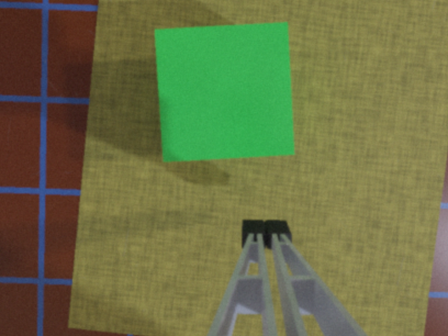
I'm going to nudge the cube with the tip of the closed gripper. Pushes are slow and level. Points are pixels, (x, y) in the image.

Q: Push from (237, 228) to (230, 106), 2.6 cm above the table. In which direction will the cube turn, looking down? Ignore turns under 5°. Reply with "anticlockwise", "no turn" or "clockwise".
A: no turn
